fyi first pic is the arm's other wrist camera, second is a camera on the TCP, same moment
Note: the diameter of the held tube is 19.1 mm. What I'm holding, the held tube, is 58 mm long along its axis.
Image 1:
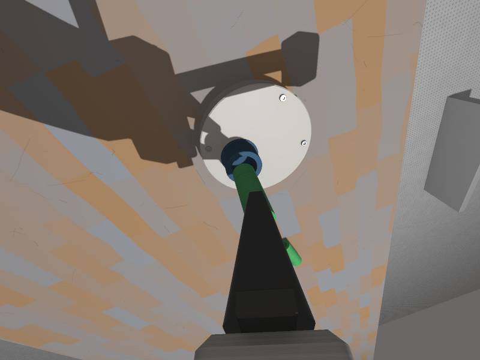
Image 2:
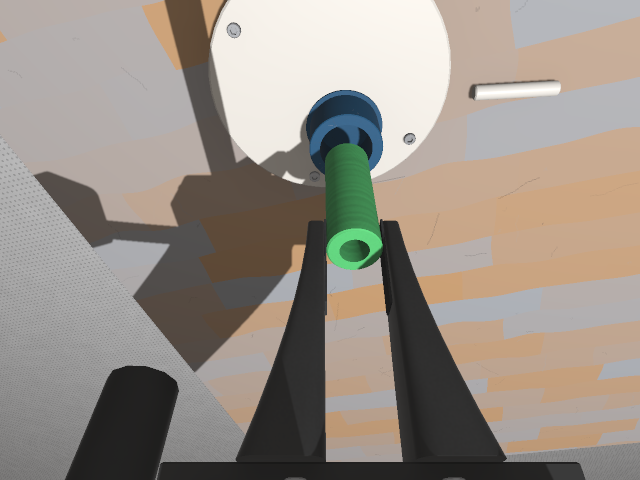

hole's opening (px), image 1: (244, 168)
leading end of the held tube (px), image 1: (243, 173)
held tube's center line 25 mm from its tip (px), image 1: (250, 190)
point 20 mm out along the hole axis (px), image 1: (249, 180)
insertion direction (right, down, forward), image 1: [-0.19, -0.56, 0.81]
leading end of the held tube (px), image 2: (346, 162)
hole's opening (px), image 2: (346, 149)
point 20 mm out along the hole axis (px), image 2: (348, 173)
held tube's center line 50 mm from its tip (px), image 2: (353, 236)
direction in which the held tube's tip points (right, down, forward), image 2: [0.00, -0.66, 0.75]
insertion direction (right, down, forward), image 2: [0.00, -0.66, 0.75]
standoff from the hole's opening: 7.8 mm
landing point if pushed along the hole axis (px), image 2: (345, 153)
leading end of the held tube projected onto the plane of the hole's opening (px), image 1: (241, 168)

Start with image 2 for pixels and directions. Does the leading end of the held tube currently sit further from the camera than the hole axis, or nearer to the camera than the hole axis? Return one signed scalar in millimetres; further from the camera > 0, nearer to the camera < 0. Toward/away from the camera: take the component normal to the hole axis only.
+2.2

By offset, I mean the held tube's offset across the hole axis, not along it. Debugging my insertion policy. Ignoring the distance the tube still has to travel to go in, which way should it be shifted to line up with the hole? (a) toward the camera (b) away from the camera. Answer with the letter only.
a
